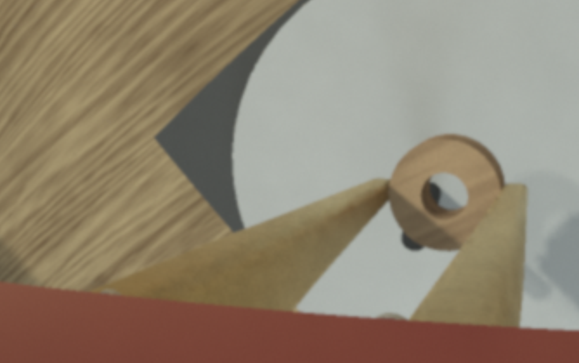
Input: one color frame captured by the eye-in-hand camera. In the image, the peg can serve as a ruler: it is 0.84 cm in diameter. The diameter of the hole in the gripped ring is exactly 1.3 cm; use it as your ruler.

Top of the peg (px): (414, 238)
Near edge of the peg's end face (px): (417, 226)
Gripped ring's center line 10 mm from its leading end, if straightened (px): (448, 199)
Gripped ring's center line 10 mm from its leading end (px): (445, 194)
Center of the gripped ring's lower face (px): (451, 187)
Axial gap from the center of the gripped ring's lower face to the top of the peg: 6 mm
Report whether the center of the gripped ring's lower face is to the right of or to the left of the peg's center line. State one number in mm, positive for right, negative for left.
6
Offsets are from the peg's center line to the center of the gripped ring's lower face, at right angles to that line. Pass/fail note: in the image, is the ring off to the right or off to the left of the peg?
Off to the right
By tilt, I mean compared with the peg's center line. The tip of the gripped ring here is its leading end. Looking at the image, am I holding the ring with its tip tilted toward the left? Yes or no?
No
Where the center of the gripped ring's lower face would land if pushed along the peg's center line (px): (453, 180)
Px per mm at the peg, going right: 3.2
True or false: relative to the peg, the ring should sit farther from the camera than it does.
True
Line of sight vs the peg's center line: 24.7 degrees
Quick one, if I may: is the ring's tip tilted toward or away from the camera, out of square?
Away
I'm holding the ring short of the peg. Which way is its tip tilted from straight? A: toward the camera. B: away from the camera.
B
